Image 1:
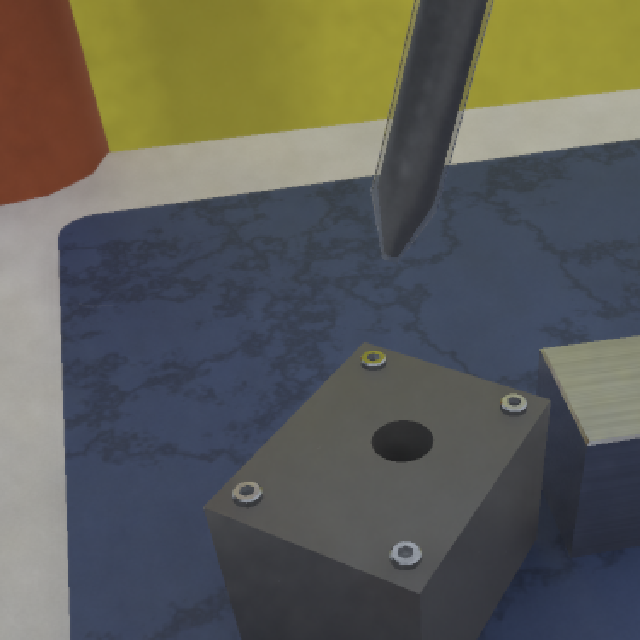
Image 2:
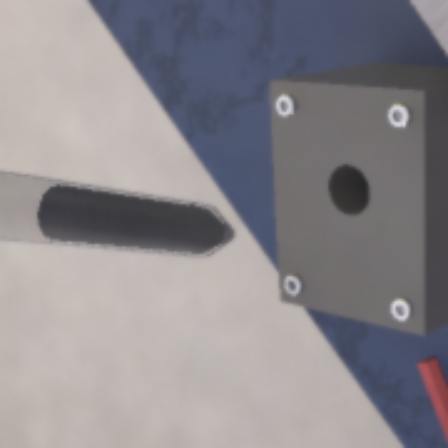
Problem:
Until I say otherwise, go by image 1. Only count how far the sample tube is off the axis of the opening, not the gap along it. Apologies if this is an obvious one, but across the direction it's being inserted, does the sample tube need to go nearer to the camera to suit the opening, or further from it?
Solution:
further

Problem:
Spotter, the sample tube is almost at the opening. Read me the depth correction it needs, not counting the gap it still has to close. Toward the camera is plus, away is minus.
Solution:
-0.8 mm

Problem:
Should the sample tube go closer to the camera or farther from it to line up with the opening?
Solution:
Farther

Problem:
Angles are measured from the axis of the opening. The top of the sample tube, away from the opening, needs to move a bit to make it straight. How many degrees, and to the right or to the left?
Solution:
17° to the left

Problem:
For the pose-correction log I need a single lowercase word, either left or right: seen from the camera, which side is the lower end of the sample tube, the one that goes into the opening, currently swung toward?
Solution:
left

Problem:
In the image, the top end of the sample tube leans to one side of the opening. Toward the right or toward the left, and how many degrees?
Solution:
Toward the right, 17°

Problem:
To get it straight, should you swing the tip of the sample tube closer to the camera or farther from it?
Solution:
farther

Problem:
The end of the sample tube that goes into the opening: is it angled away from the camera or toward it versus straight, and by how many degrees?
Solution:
Toward the camera, 13°
